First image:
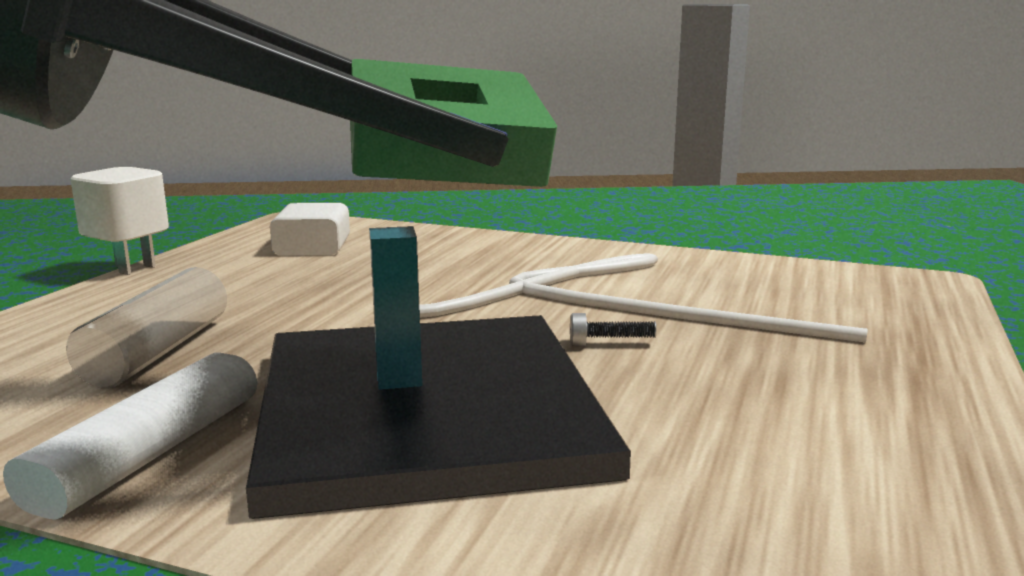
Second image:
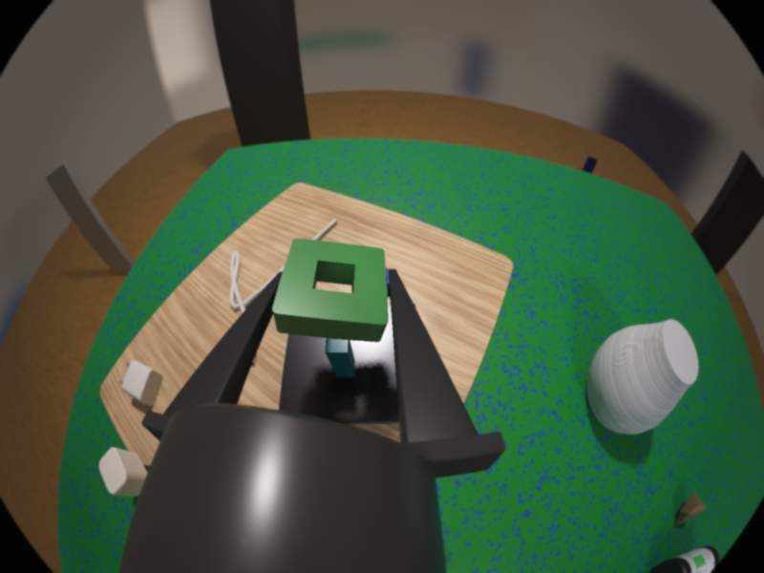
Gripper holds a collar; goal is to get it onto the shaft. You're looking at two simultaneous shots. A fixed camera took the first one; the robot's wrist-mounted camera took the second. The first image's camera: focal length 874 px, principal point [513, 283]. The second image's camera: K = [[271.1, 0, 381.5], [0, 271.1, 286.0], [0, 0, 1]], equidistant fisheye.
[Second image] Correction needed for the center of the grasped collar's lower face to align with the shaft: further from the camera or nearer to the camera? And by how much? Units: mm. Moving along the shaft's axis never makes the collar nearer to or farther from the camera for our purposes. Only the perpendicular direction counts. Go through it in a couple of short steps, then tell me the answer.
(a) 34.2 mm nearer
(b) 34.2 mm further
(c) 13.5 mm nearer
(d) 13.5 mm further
The second image: bottom at [332, 297], shaft at [336, 342]
The first image: bottom at [442, 147], shaft at [392, 232]
Let g be the gap along the axis, d the offset away from the second image's camera, and s the offset to the right in the second image
s ≈ 4.8 mm
In the second image it looks 22.0 mm out along the axis: 0.44 g + 0.9 d - 0.03 s = 22.0
In the first image it looks 22.2 mm out along the axis: 0.97 g + 0.09 d - 0.23 s = 22.2
Solving: g = 22.8 mm, d = 13.5 mm
Final answer: c

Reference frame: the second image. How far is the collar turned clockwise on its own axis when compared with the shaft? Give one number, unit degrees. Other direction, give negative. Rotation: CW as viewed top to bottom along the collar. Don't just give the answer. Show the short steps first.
Across its bottom, its midline runs from [285, 291] to [380, 302]
Matched to the shaft, that would run from [285, 291] to [380, 302]
So it's rolled about 0°
Final answer: 0

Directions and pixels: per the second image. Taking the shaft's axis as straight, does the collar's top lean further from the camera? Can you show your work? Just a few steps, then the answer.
Bottom at [332, 297]
10 mm back along its center line: [334, 283]
If it were straight, that would be at [329, 285]
The difference has a component of 0.5 px further from the camera
At about 1.66 px/mm, that's 0.5 / 1.66 = 0.3 mm
Its top leans asin(0.3 / 10) = 2° that way, so its bottom points nearer to the camera
Final answer: yes

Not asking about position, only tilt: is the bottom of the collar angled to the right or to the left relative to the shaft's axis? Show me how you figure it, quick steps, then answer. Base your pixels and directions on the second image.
Bottom at [332, 297]
10 mm back along its center line: [334, 283]
If it were straight, that would be at [329, 285]
The difference has a component of 4.6 px to the right
At about 2.1 px/mm, that's 4.6 / 2.1 = 2.2 mm
Its top leans asin(2.2 / 10) = 13° that way, so its bottom points to the left
Final answer: left
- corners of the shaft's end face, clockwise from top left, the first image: [369, 228], [413, 225], [417, 236], [370, 239]
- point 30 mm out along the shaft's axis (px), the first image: [387, 121]
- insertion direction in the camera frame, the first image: [0.00, 0.95, 0.31]
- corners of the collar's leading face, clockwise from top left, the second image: [294, 259], [379, 268], [381, 343], [275, 332]
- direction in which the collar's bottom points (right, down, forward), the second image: [-0.20, 0.66, 0.73]
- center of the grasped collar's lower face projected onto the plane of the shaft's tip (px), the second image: [338, 319]
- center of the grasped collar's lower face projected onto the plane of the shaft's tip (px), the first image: [445, 230]

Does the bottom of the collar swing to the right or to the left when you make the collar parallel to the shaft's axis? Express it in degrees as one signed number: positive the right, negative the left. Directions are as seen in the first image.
6

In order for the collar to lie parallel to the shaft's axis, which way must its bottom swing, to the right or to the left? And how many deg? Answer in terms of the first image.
right, 6 degrees
